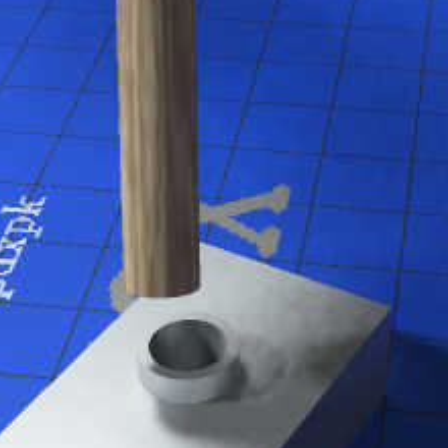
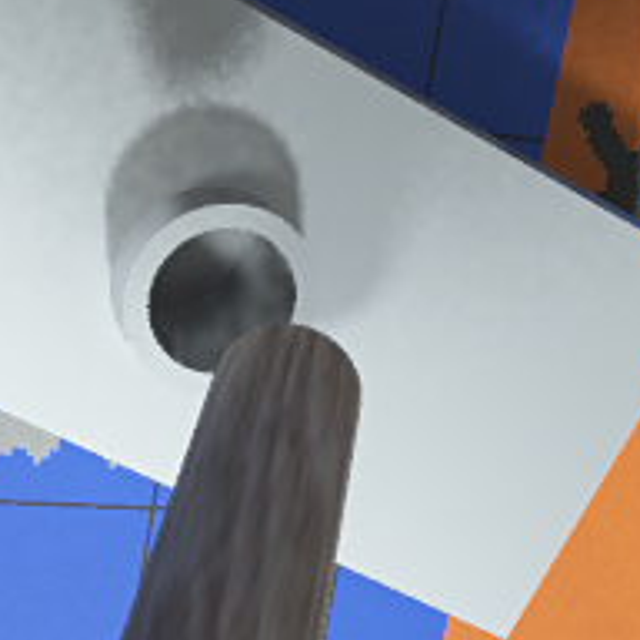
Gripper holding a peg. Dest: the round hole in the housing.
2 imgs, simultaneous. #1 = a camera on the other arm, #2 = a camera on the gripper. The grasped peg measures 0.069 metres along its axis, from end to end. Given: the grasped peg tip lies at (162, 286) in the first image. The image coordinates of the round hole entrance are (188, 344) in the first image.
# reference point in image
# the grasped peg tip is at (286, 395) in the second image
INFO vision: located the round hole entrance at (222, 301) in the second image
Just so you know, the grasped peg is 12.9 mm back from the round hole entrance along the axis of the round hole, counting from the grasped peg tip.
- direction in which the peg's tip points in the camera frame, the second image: [0.06, -0.29, 0.96]
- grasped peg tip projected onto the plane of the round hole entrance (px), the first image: (166, 352)
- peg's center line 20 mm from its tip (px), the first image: (159, 156)
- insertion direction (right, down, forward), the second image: [-0.31, -0.29, 0.90]
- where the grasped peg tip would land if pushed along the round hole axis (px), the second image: (241, 338)

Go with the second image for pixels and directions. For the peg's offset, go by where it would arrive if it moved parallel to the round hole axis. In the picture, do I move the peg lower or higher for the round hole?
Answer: Move it higher in the picture.
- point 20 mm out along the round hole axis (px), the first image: (182, 242)
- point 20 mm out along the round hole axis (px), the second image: (293, 389)
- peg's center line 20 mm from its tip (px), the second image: (259, 500)

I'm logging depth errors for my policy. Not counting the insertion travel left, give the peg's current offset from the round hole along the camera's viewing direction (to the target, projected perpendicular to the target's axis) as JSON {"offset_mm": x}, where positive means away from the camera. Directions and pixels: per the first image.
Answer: {"offset_mm": -1.4}

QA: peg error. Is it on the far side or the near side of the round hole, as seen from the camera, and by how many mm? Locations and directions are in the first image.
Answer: Near side, 1.4 mm
